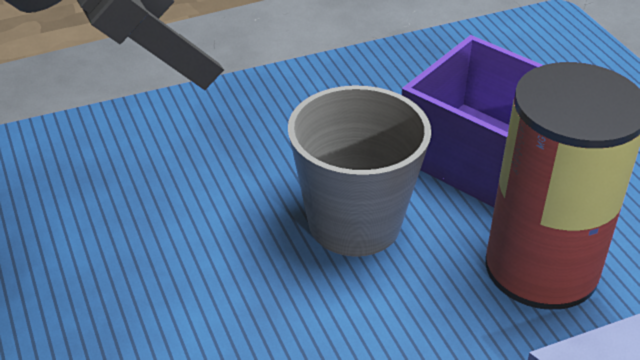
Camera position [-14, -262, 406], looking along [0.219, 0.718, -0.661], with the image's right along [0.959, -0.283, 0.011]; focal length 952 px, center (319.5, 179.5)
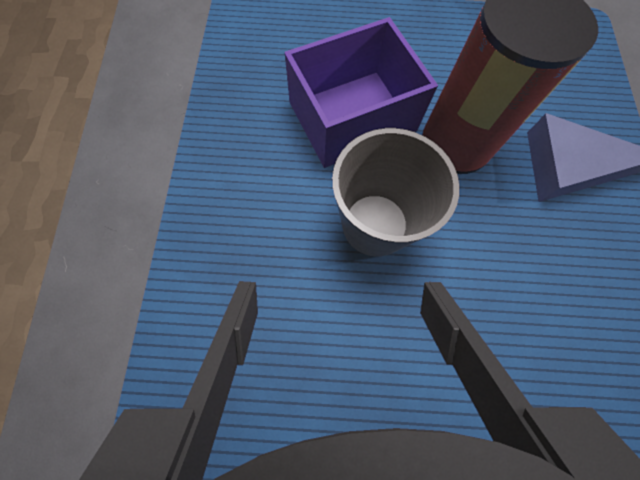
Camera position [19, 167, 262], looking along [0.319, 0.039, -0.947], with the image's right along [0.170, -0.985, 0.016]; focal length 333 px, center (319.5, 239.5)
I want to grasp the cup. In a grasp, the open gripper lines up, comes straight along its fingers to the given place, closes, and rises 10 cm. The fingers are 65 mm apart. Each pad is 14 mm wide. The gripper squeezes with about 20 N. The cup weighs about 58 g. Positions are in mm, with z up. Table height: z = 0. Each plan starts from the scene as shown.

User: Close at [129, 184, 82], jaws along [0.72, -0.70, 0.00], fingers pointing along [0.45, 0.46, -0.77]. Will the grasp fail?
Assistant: Yes

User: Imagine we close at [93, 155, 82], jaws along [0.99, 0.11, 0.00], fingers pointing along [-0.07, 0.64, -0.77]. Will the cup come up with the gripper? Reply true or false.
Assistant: false
